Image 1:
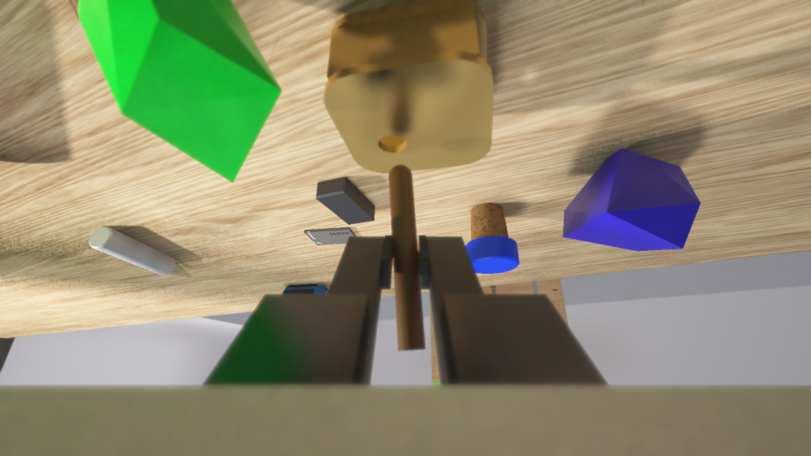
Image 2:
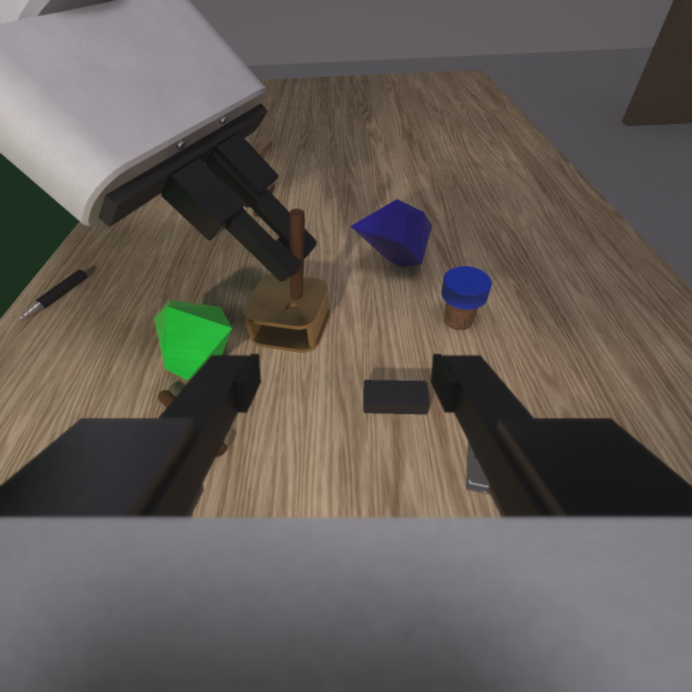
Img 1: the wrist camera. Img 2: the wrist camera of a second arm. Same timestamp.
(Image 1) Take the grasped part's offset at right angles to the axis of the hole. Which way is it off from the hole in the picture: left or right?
Right
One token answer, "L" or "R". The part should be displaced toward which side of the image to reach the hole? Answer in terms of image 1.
L
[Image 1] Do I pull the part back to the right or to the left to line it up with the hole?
left
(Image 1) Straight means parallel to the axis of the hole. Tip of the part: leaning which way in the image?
Left
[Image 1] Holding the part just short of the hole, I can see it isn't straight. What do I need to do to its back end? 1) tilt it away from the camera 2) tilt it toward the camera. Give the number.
2
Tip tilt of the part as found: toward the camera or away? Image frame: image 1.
As found, the tip is tilted 6.2° toward the camera.
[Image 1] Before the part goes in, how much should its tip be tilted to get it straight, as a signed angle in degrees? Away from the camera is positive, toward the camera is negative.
+6.2°
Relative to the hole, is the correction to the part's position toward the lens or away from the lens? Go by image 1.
Toward the lens
